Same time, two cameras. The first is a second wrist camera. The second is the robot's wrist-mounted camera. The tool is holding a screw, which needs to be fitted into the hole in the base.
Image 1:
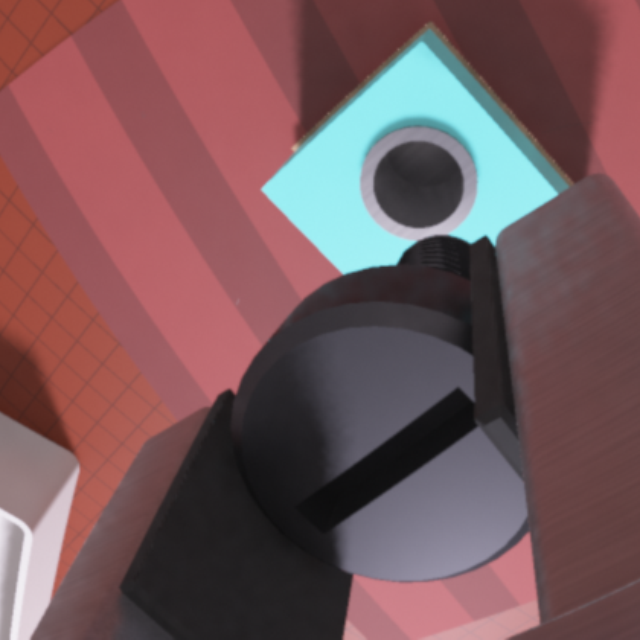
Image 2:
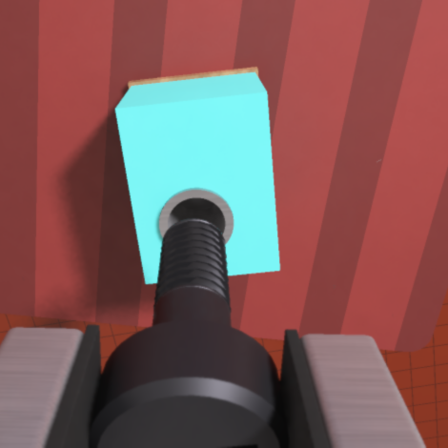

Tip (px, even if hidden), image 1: (443, 280)
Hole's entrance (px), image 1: (418, 185)
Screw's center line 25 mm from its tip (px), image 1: (425, 341)
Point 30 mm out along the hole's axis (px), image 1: (408, 239)
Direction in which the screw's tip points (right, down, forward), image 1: [0.07, -0.20, 0.98]
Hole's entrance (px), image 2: (196, 224)
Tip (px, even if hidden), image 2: (193, 244)
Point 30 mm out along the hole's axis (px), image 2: (195, 277)
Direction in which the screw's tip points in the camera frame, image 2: [-0.02, -0.44, 0.90]
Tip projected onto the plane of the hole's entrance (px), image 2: (195, 197)
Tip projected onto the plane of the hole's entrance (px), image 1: (447, 220)
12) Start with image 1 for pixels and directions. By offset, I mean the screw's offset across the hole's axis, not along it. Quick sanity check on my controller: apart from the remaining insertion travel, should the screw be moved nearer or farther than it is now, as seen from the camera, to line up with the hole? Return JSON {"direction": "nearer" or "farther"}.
{"direction": "nearer"}
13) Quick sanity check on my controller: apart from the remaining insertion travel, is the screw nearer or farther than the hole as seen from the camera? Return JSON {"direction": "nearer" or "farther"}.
{"direction": "farther"}
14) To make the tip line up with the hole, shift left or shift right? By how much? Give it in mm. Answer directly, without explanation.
Left, 6.3 mm
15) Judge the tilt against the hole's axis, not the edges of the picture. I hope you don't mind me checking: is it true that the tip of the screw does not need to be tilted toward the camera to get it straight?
No
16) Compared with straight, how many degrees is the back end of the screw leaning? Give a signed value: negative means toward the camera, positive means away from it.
-5°
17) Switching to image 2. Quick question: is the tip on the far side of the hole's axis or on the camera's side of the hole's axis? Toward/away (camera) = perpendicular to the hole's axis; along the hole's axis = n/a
Camera's side
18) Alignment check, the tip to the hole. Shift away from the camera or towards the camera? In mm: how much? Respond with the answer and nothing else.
Away, 8.9 mm
